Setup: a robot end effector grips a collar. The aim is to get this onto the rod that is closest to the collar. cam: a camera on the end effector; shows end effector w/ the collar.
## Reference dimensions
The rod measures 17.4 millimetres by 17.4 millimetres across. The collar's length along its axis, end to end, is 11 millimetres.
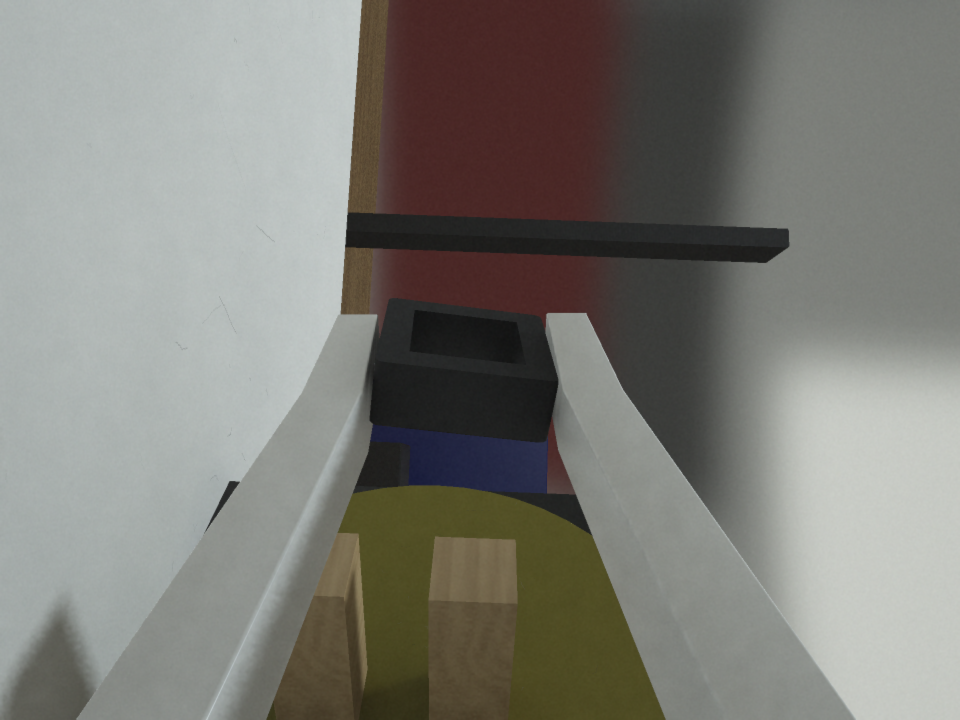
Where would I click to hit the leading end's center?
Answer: (458, 393)
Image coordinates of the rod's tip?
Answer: (474, 568)
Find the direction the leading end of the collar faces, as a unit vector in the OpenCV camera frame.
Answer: [-0.14, 0.91, 0.39]
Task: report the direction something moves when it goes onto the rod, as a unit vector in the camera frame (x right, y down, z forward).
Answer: [-0.03, 0.87, 0.50]
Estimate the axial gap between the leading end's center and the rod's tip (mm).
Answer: 43.0 mm
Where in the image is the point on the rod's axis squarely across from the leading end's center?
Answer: (481, 392)
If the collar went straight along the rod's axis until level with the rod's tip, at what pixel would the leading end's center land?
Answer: (454, 570)
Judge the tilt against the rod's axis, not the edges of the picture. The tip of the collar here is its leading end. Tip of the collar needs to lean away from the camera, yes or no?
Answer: Yes
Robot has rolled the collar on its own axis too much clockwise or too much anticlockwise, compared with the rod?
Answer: anticlockwise
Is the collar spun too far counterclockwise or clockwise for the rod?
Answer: Counterclockwise
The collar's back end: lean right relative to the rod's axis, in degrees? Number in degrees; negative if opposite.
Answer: 6
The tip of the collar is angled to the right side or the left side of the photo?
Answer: It is angled to the left side.
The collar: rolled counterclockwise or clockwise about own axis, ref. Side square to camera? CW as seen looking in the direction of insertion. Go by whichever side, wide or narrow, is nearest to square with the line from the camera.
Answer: counterclockwise
